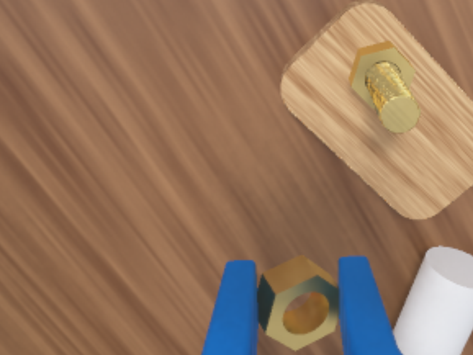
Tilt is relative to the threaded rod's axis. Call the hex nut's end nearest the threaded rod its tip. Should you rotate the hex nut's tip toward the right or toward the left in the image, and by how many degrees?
Toward the right, 21°
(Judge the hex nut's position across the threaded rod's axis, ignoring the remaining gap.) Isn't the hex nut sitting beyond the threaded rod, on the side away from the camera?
Yes
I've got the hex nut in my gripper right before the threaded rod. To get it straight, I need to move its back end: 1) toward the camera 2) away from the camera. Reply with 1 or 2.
1
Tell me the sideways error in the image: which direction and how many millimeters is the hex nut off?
Left, 32 mm
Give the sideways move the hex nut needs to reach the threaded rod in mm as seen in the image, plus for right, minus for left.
+32 mm
